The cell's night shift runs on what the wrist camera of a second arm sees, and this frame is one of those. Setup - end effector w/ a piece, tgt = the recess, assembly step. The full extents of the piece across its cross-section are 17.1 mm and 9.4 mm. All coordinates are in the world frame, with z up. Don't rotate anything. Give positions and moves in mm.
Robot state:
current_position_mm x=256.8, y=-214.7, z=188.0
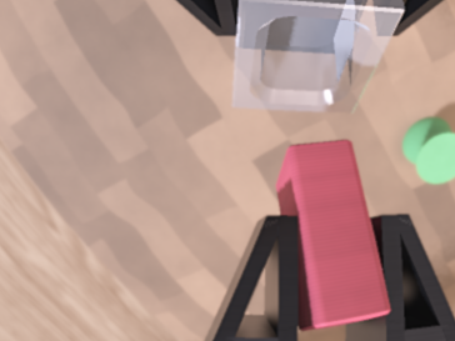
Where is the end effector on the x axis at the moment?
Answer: 256.8 mm
